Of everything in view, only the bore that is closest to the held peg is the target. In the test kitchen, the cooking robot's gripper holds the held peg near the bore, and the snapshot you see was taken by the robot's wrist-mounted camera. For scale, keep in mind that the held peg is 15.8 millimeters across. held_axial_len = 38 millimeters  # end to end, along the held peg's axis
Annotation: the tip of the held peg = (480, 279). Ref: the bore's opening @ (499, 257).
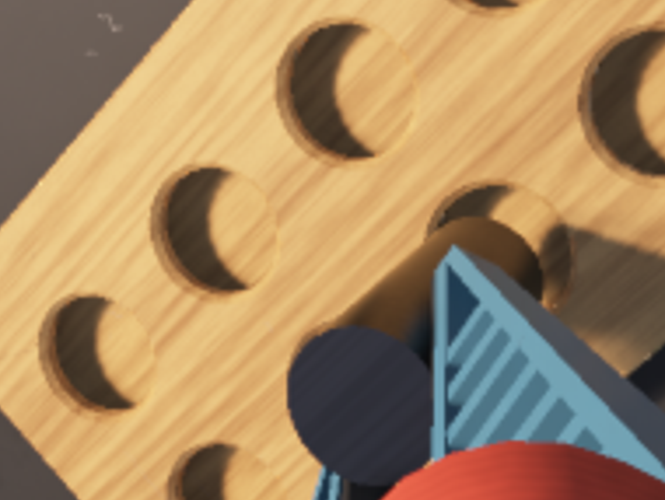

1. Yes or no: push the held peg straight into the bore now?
Yes. It's lined up and straight, so slide it straight in.

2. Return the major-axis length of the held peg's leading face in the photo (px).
131 px

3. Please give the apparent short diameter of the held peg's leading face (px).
117 px

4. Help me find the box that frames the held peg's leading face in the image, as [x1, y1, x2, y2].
[419, 216, 543, 341]

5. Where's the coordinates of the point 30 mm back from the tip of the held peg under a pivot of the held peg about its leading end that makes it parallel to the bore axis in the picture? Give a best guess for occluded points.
(394, 372)

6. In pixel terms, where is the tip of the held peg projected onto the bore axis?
(483, 273)

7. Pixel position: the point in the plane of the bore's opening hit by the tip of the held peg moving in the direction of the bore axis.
(495, 263)
